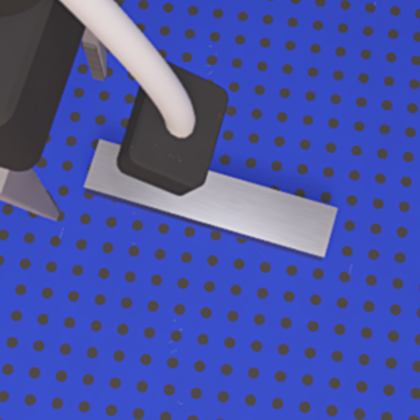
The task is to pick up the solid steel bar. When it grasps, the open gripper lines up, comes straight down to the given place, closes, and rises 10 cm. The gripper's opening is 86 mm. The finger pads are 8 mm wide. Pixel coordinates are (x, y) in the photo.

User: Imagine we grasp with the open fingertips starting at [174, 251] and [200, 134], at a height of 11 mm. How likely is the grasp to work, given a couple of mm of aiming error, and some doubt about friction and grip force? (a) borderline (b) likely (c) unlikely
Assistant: a
